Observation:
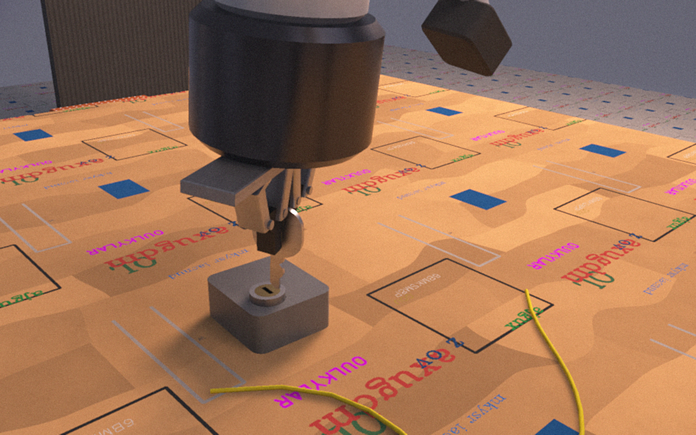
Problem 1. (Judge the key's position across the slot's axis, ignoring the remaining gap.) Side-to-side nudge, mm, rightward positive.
-5.2 mm
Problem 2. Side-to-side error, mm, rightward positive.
5.2 mm
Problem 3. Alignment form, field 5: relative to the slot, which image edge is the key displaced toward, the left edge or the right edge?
Right edge
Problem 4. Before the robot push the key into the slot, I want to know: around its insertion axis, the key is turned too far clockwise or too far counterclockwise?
Too far counterclockwise
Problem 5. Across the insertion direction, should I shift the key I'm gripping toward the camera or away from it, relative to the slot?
I should shift it away from the camera.
